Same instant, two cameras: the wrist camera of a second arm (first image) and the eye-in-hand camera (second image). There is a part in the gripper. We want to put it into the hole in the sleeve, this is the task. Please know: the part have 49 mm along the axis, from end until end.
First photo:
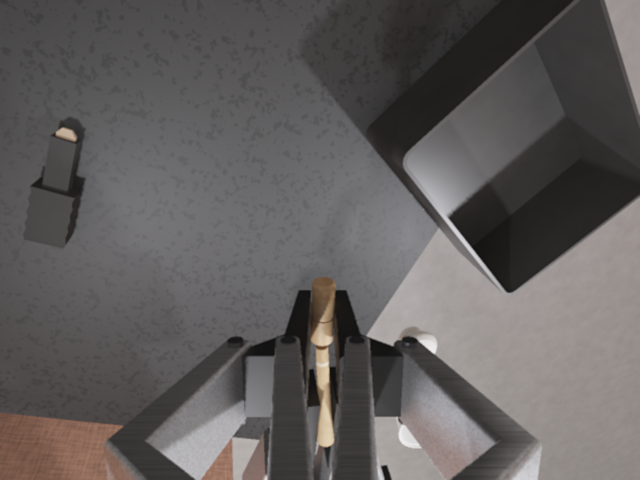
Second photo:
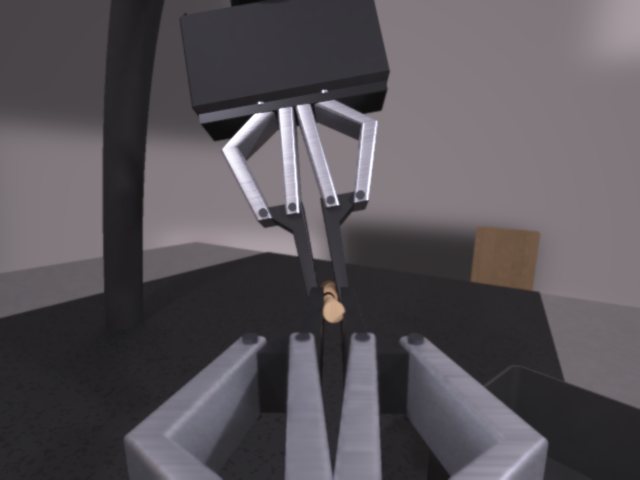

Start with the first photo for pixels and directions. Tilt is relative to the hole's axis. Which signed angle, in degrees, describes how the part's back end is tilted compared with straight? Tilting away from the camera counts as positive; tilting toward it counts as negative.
-6.6°
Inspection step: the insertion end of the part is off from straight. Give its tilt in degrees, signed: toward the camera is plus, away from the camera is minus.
-6.6°
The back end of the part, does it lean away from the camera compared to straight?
No
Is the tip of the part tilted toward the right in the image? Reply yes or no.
no
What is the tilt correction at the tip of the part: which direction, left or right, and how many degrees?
Right, 4.2°
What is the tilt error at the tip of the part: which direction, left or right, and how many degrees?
Left, 4.2°
